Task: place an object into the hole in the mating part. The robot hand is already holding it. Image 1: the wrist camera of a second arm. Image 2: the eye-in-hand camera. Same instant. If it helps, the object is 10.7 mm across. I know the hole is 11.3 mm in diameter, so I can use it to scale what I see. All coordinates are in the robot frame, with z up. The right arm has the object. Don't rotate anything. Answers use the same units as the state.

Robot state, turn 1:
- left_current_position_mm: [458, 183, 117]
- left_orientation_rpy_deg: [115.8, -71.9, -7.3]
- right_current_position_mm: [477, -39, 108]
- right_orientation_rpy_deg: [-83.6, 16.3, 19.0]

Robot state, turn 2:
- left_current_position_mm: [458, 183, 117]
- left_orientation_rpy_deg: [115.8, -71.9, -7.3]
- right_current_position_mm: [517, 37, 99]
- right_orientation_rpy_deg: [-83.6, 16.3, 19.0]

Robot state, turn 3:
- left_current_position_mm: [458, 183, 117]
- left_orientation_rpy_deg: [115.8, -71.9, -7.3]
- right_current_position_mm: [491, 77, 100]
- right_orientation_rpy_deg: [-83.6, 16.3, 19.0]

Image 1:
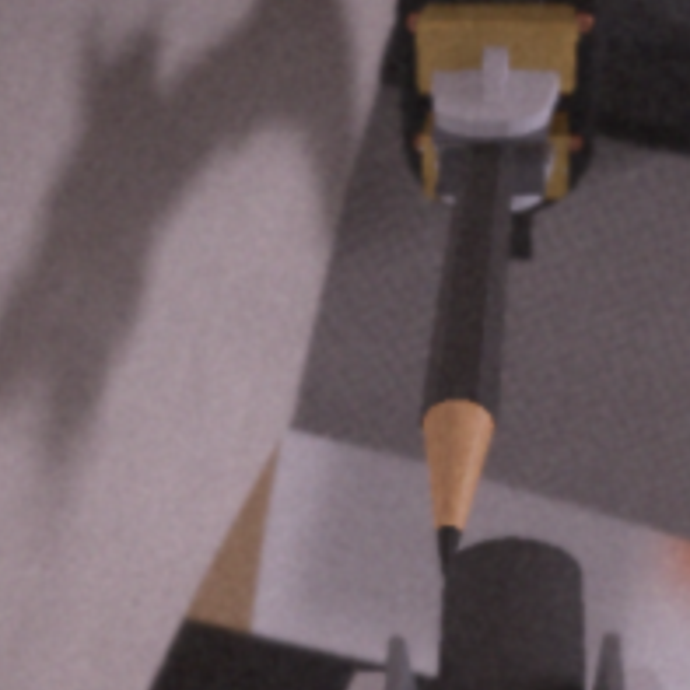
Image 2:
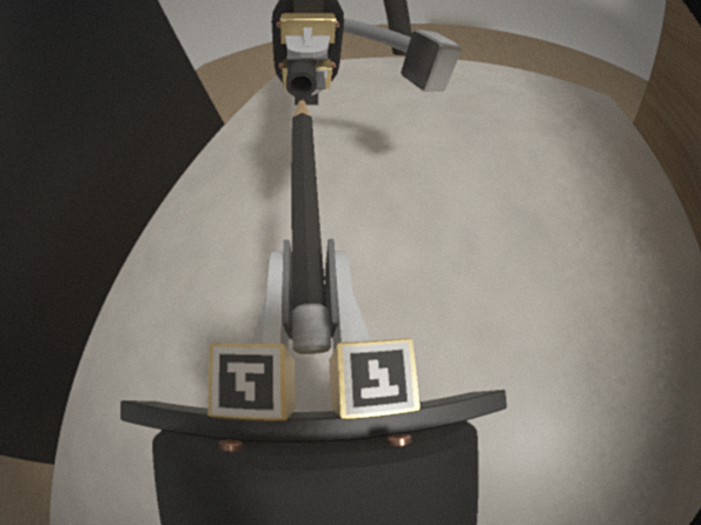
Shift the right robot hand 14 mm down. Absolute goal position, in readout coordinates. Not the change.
[491, 77, 86]
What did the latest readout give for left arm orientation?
[115.8, -71.9, -7.3]
